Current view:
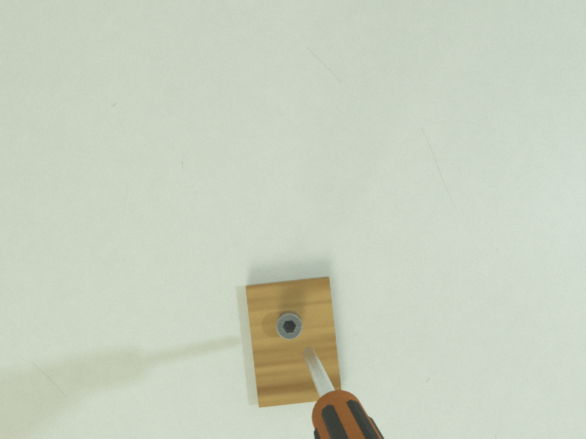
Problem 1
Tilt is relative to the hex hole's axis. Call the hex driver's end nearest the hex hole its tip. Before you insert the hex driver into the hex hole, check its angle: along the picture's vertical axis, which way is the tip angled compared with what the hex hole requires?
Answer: Up
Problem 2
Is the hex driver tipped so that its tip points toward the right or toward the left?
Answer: Its tip points toward the left.
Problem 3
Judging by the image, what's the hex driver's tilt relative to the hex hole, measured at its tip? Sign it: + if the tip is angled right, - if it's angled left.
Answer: -7°
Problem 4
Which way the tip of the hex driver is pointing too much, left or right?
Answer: It points too much to the left.
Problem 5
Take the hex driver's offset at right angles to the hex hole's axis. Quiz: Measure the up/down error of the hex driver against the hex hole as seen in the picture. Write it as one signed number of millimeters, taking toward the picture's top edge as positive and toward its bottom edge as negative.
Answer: -5.0 mm
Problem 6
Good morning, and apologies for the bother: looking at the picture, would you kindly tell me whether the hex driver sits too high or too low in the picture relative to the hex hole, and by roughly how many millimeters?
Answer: Too low, by 5.0 mm
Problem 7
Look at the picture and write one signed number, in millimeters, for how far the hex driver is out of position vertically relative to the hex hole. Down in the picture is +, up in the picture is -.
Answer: +5.0 mm
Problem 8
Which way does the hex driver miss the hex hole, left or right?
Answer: right
